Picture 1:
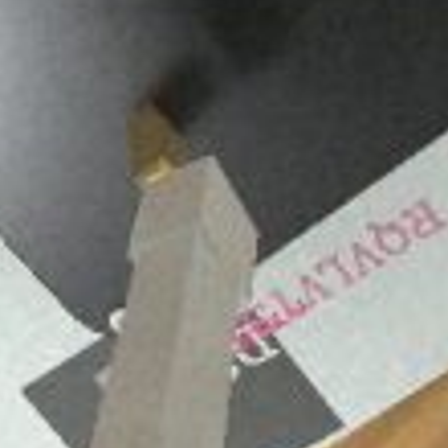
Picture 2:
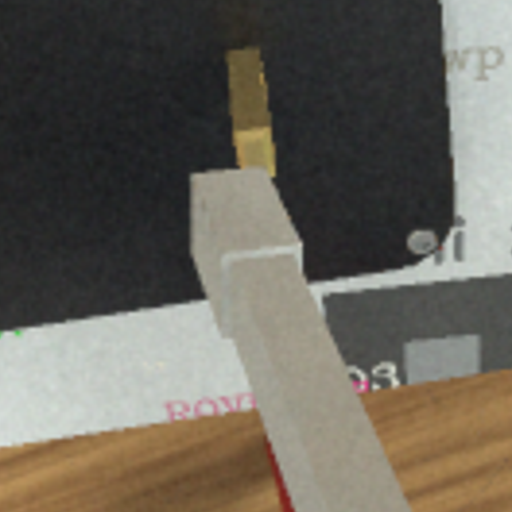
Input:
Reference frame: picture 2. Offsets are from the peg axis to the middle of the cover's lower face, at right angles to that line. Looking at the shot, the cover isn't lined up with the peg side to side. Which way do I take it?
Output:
Right
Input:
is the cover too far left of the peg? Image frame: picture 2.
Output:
yes
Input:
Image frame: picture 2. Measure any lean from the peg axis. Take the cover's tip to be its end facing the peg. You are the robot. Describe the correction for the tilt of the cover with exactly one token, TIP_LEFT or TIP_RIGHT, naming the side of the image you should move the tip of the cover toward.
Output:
TIP_RIGHT
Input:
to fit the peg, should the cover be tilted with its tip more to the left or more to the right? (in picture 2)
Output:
right
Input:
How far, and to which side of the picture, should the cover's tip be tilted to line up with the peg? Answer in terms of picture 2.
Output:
11° to the right
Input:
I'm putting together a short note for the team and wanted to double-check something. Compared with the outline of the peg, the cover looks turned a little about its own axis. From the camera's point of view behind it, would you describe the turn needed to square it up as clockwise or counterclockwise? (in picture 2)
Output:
Counterclockwise
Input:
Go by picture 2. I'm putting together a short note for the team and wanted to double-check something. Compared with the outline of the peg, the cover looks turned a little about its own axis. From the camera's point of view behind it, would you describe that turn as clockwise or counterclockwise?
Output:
Clockwise
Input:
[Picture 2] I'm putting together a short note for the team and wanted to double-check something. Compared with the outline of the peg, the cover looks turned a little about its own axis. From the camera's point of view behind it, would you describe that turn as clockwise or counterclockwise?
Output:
Clockwise
